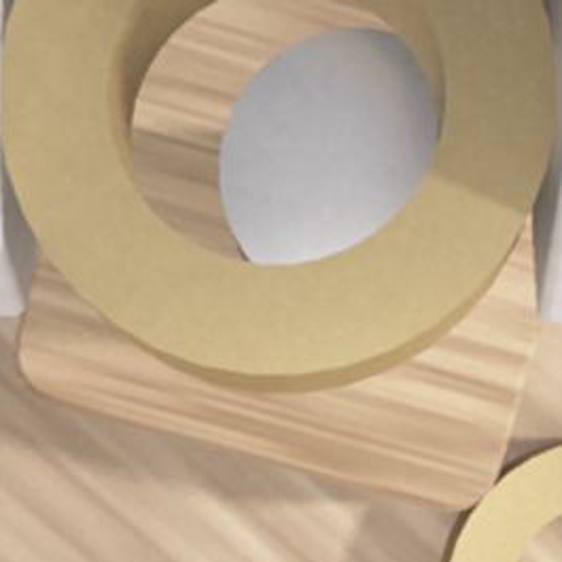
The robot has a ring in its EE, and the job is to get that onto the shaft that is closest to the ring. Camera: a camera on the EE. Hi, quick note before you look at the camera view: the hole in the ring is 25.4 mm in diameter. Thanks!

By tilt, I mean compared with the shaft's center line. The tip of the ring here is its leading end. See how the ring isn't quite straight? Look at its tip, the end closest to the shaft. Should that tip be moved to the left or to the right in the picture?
Left
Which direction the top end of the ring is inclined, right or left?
It is inclined to the left.
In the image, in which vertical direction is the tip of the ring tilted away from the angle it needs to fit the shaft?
Down
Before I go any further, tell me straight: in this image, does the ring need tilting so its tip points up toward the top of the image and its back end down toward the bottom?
Yes
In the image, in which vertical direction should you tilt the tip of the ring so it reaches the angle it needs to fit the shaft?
Up
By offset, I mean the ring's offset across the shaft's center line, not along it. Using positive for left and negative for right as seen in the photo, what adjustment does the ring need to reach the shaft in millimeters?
-6.3 mm
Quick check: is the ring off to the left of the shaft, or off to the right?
It's off to the left.
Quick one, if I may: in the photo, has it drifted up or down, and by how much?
Up, 1.7 mm
